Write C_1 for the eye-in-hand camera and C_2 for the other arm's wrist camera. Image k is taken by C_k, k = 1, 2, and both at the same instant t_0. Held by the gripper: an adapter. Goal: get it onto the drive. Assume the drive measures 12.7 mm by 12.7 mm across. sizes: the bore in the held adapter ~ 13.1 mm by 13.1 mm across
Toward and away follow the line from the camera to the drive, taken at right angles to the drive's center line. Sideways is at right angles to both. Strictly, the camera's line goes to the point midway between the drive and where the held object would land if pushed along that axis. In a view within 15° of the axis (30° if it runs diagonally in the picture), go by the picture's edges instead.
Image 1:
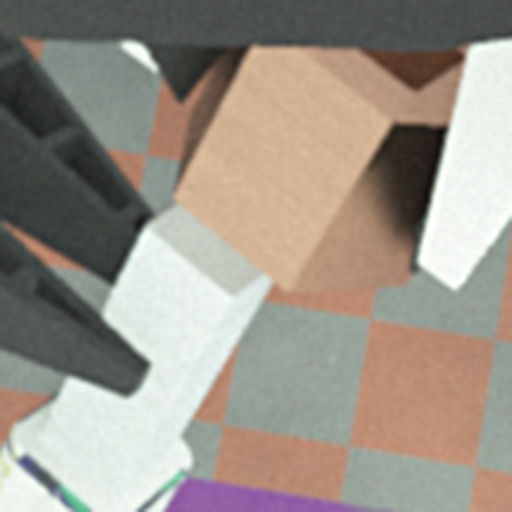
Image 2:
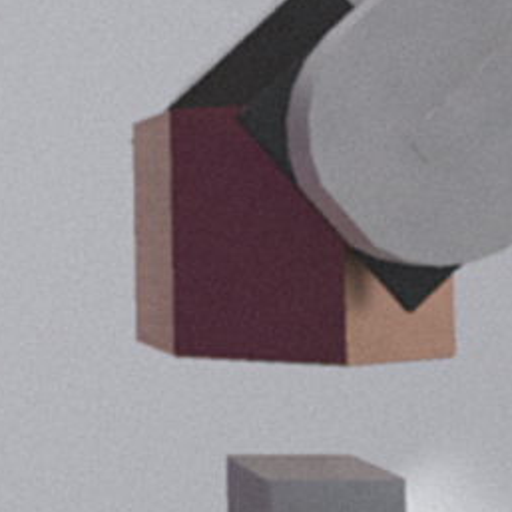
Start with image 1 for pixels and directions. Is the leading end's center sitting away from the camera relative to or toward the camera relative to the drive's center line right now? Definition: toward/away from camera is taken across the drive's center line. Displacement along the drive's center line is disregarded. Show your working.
Image 1: leading end at [294, 201], drive at [219, 240]
Image 2: leading end at [285, 350], drive at [311, 466]
Let g be the gap along the axis, d the offset away from image 1's camera, and s the offset to the right in image 1
s ≈ 4.9 mm
In image 1 it looks 7.5 mm out along the axis: 0.79 g + 0.61 d - 0.01 s = 7.5
In image 2 it looks 11.0 mm out along the axis: 0.98 g - 0.11 d + 0.14 s = 11.0
Solving: g = 10.4 mm, d = -1.1 mm
Answer: toward
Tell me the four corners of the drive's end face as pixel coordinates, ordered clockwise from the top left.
[143, 226], [208, 186], [291, 253], [232, 299]
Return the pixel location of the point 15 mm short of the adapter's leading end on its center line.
[355, 97]
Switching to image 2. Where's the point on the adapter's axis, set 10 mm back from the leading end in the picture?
[283, 248]
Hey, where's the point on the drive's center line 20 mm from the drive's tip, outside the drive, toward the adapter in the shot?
[306, 253]
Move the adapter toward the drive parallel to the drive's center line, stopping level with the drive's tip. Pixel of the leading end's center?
[288, 456]
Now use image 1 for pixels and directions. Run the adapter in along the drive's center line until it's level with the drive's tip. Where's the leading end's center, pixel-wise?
[255, 266]
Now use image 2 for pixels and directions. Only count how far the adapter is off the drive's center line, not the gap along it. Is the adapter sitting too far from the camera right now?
Yes
